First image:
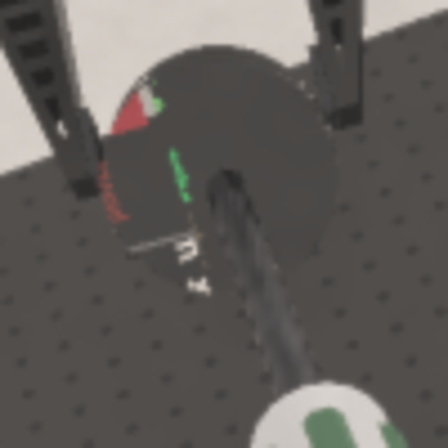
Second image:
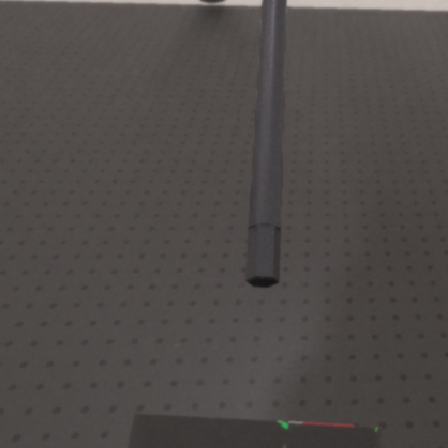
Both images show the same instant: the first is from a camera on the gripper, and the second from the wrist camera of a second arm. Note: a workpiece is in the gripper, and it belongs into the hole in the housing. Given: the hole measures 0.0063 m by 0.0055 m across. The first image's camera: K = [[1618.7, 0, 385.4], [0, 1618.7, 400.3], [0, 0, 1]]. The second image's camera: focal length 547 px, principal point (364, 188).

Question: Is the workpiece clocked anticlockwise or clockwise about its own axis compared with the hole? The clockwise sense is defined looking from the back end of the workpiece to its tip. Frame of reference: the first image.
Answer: clockwise

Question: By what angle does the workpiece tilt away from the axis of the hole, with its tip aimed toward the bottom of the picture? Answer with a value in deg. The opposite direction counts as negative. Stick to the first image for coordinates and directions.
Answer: -4

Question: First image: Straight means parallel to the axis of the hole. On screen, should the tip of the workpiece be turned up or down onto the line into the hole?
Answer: down

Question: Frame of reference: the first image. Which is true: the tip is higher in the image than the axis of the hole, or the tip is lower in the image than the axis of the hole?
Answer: higher

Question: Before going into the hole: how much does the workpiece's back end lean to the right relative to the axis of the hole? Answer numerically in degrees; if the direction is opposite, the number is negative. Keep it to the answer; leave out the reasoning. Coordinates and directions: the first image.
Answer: 7

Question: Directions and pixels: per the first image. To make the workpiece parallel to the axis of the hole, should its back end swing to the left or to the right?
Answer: left

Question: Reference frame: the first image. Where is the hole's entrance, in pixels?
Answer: (227, 186)

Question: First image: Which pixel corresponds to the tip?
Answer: (224, 187)

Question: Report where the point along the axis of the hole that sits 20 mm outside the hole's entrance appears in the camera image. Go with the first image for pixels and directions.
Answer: (227, 218)

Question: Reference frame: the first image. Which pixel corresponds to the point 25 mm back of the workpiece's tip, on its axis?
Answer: (245, 243)

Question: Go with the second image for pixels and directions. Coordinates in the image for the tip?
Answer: (262, 283)

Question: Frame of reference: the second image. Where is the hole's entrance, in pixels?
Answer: (258, 420)

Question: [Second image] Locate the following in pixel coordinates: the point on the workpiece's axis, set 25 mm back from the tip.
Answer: (267, 160)

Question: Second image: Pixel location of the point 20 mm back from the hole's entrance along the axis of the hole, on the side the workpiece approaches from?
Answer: (272, 300)

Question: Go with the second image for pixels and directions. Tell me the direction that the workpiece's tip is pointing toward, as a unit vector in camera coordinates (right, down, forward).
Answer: [0.05, 0.87, -0.49]

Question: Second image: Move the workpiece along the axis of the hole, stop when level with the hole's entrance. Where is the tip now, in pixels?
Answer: (244, 419)

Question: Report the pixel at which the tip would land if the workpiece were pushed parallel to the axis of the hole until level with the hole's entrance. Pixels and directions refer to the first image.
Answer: (225, 154)

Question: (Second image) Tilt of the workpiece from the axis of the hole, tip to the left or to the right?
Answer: right

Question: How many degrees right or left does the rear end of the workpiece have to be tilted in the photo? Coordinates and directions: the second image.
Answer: 5° right.
